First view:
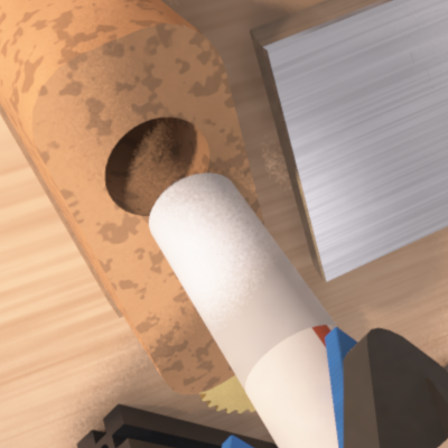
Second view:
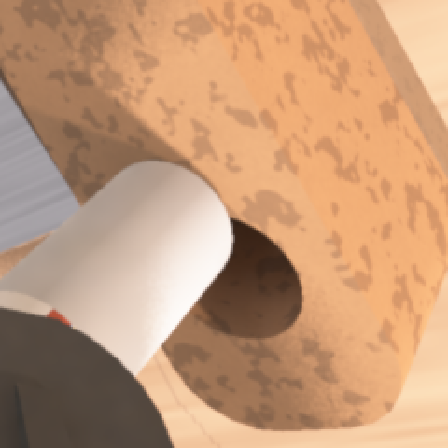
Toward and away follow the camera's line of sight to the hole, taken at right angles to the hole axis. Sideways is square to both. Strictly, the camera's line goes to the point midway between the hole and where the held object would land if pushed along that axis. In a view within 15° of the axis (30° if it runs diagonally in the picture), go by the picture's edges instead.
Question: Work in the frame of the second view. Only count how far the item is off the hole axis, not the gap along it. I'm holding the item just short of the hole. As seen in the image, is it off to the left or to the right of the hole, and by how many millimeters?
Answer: To the left, 9.1 mm

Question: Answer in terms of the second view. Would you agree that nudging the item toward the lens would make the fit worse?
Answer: Yes

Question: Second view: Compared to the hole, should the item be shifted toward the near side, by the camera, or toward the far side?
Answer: Toward the far side, 3.2 mm.

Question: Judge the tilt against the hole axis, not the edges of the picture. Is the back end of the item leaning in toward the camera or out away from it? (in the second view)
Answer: toward

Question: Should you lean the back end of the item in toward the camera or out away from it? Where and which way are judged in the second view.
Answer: away

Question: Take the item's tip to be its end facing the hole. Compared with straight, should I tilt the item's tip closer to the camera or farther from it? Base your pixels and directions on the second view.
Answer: Closer to the camera.
